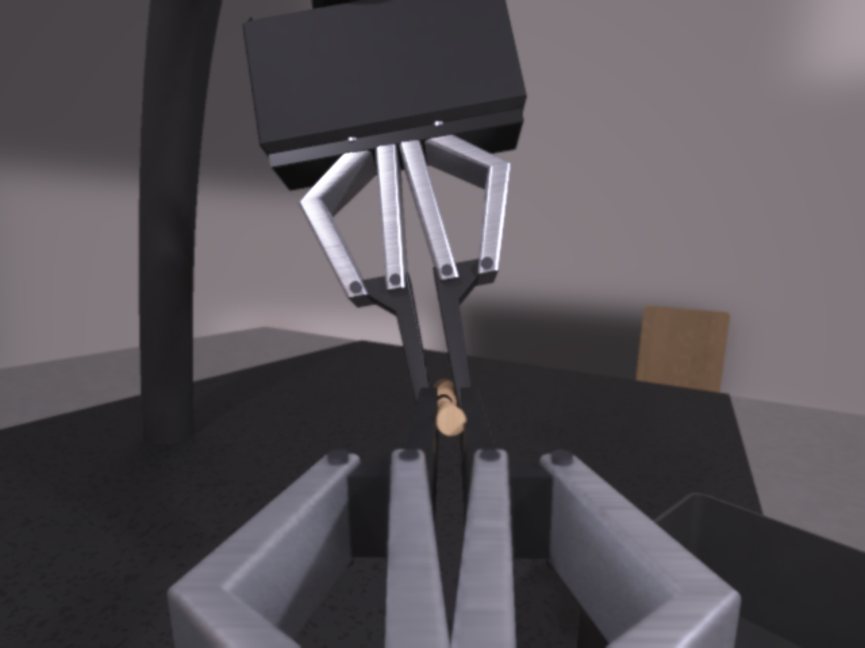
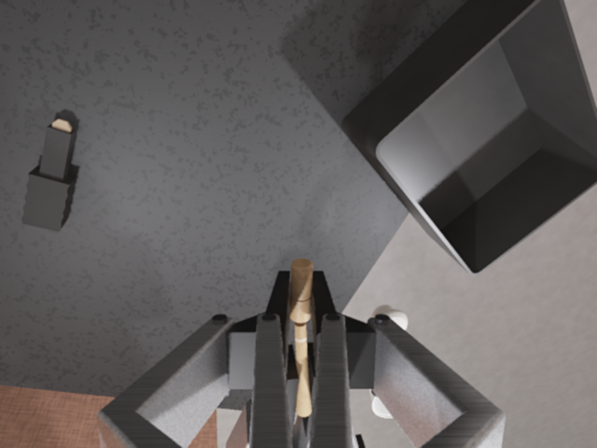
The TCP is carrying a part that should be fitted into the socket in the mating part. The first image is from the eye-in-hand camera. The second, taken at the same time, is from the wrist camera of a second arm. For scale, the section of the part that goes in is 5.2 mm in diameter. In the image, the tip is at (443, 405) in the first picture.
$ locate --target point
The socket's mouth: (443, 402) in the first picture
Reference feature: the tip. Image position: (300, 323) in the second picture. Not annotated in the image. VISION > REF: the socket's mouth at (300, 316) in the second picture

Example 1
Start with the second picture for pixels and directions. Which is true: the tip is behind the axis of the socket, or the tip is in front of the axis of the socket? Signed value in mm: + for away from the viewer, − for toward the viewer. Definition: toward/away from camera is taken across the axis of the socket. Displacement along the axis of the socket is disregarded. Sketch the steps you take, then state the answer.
Tip at (300, 323), socket at (300, 316)
Gap along the axis ≈ 4.2 mm
Pushed straight in, it lands at (300, 316)
Its miss has a component of 0.1 px toward the viewer
Scale that way ≈ 1.41 px/mm
Offset = 0.1 / 1.41 = 0.1 mm
=> -0.1
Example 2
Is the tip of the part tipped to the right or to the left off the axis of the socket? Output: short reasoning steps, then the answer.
Tip at (300, 323)
30 mm back along its center line: (302, 379)
If it were straight, that would be at (298, 373)
The difference has a component of 4.6 px to the right
At about 2.08 px/mm, that's 4.6 / 2.08 = 2.2 mm
Its tail end leans asin(2.2 / 30) = 4° that way, so its tip points to the left
=> Left
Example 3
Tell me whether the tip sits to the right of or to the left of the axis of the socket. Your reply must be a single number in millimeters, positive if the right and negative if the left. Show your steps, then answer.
Tip at (300, 323), socket at (300, 316)
Gap along the axis ≈ 4.2 mm
Pushed straight in, it lands at (300, 316)
Its miss has a component of 0.4 px to the right
Scale that way ≈ 2.24 px/mm
Offset = 0.4 / 2.24 = 0.2 mm
=> 0.2
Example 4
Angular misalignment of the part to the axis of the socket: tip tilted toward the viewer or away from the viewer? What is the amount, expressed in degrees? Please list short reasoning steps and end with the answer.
Tip at (300, 323)
30 mm back along its center line: (302, 379)
If it were straight, that would be at (298, 373)
The difference has a component of 5.6 px toward the viewer
At about 1.64 px/mm, that's 5.6 / 1.64 = 3.4 mm
Its tail end leans asin(3.4 / 30) = 7° that way, so its tip points away from the viewer
=> Away, 7°
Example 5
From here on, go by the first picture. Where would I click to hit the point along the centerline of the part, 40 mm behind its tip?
(449, 417)
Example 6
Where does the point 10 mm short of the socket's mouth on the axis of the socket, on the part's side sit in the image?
(443, 408)
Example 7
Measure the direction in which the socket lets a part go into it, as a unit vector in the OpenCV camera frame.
[0.02, -0.06, 1.00]
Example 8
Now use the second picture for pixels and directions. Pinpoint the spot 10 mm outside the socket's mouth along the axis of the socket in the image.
(299, 333)
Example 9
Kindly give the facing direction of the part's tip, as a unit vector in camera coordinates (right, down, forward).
[-0.04, -0.96, -0.29]
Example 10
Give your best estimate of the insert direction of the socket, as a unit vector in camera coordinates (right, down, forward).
[0.03, -0.92, -0.40]
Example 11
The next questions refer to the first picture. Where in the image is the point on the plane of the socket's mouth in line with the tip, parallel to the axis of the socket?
(443, 402)
